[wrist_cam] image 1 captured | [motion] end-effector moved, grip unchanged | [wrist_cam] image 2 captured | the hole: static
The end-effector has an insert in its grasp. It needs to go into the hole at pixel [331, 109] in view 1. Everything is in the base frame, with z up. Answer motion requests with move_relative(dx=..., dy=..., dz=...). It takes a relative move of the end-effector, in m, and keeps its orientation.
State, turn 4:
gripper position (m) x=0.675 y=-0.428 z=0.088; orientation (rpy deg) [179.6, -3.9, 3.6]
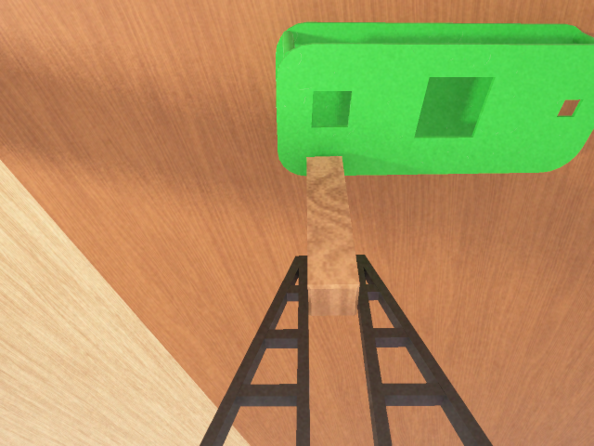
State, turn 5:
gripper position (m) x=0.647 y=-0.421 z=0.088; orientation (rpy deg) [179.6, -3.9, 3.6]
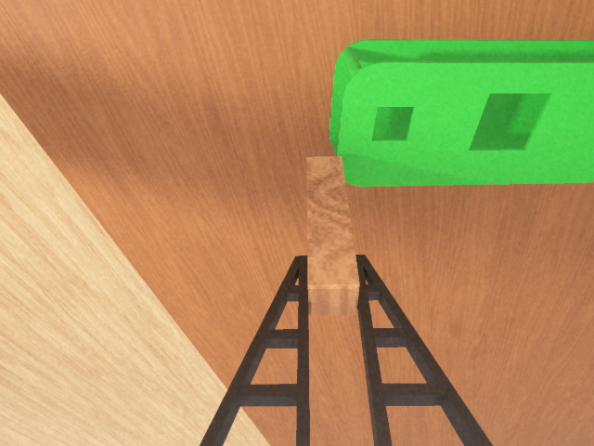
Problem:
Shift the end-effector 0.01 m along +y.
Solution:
move_relative(dx=0.000, dy=0.010, dz=0.000)
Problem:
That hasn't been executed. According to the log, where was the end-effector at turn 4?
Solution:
x=0.675 y=-0.428 z=0.088
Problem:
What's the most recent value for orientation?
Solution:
[179.6, -3.9, 3.6]
